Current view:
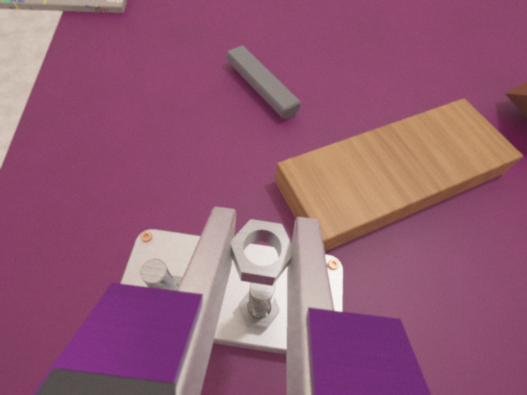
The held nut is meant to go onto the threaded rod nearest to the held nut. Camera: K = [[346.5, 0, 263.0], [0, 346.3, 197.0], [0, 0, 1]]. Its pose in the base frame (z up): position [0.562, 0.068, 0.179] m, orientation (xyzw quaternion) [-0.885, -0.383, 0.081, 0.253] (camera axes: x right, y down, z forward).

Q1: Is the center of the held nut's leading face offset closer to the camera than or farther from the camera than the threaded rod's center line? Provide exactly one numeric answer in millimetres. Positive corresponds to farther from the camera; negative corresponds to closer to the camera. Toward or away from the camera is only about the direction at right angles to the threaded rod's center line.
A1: 0.1
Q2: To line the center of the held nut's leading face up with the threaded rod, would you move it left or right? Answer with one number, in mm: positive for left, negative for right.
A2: -2.2
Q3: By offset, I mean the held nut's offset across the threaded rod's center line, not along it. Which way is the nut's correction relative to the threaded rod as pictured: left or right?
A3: Right
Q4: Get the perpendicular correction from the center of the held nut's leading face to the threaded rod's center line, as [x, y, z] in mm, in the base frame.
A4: [1.8, 1.3, 0.0]
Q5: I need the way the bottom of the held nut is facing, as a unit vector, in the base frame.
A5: [-0.02, -0.02, -1.00]
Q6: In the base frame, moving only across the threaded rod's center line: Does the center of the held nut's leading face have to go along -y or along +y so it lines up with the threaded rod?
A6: +y
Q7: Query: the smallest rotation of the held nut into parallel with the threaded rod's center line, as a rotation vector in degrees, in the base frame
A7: [1, -1, 0]
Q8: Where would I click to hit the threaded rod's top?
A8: (262, 287)
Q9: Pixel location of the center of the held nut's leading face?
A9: (260, 257)
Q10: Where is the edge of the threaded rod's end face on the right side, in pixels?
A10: (275, 289)
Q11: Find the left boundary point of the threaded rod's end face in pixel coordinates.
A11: (250, 285)
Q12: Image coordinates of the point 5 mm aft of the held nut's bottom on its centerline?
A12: (261, 251)
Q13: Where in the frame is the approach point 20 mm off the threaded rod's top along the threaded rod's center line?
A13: (265, 269)
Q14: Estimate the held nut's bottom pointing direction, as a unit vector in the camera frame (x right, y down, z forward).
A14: [-0.08, 0.51, 0.86]
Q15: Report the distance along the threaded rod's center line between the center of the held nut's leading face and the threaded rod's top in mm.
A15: 29.1 mm
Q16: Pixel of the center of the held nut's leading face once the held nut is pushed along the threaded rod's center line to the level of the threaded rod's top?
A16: (256, 286)
